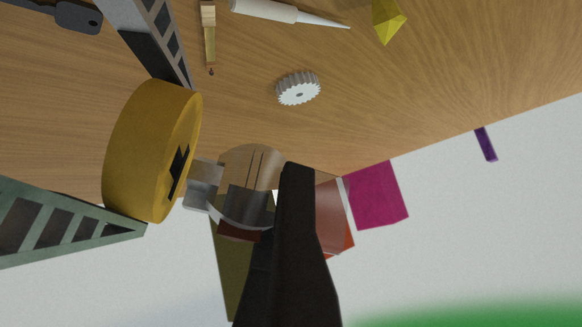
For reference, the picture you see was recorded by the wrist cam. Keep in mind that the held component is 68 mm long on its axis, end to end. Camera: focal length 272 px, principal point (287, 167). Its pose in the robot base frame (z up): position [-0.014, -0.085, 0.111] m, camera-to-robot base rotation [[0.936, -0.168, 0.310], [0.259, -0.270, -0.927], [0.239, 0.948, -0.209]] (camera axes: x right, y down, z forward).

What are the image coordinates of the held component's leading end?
(189, 176)
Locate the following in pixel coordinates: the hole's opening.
(177, 167)
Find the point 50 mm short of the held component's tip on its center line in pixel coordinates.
(305, 206)
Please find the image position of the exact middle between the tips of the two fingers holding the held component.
(283, 196)
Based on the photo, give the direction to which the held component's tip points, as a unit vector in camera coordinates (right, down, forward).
[-0.94, -0.27, -0.22]
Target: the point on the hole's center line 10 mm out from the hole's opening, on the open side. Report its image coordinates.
(202, 174)
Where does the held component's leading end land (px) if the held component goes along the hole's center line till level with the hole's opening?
(175, 172)
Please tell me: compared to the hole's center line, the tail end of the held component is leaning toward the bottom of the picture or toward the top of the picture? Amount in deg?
Up, 1.1 degrees
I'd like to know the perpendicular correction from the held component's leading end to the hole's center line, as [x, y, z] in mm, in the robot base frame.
[1.2, -0.7, -2.3]
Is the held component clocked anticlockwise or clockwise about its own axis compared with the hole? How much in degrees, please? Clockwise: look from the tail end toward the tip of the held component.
Clockwise, 1.8 degrees
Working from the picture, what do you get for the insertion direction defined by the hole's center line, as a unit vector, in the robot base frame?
[-0.89, 0.00, -0.46]
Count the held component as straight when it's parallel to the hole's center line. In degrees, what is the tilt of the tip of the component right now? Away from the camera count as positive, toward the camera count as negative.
-2.5°
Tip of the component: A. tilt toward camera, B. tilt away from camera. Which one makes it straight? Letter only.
B
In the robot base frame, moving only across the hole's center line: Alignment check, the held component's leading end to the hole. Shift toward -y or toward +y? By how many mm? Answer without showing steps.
-y, 0.7 mm
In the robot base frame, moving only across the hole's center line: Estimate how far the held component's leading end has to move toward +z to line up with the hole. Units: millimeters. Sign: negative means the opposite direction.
-2.3
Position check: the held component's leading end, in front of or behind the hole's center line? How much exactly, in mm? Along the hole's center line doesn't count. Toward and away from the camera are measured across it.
In front, 1.2 mm
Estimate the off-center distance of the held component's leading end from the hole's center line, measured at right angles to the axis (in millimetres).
2.6 mm
